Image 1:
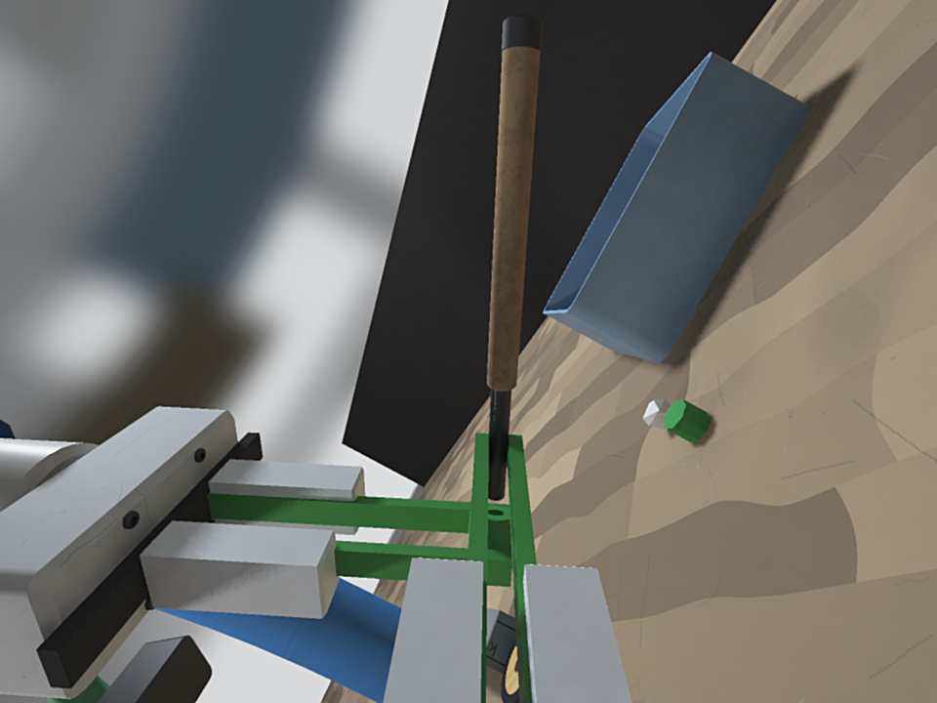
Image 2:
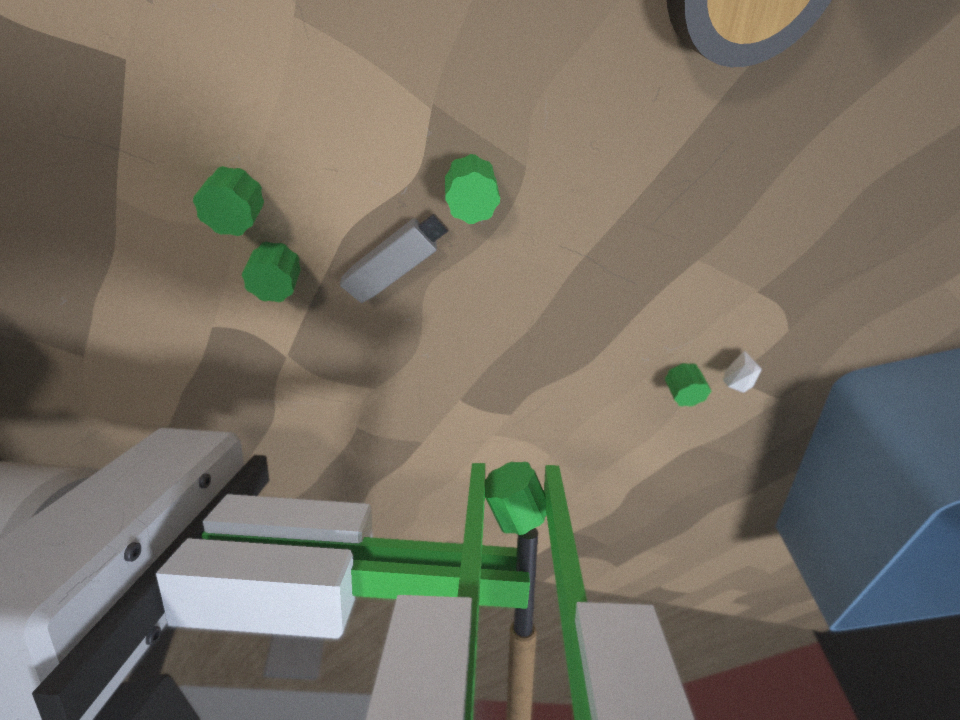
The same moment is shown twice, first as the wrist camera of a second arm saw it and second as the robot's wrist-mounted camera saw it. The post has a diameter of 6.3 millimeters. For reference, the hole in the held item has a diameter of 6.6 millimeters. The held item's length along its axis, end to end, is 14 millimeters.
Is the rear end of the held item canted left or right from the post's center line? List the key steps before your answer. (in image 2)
Leading end at (523, 514)
10 mm back along its center line: (511, 488)
If it were straight, that would be at (525, 486)
The difference has a component of 13.2 px left
At about 3.43 px/mm, that's 13.2 / 3.43 = 3.8 mm
Its rear end leans asin(3.8 / 10) = 22° that way, so its leading end points right
Answer: Left
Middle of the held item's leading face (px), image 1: (495, 512)
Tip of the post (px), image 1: (495, 494)
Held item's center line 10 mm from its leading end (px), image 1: (493, 543)
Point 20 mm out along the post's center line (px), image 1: (492, 543)
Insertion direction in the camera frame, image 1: [0.03, -0.94, -0.34]
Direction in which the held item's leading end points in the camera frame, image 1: [0.07, -1.00, 0.05]
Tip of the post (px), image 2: (527, 532)
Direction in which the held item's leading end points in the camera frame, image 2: [0.38, 0.87, 0.32]
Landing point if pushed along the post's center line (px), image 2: (523, 530)
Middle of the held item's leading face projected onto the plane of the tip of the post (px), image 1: (496, 497)
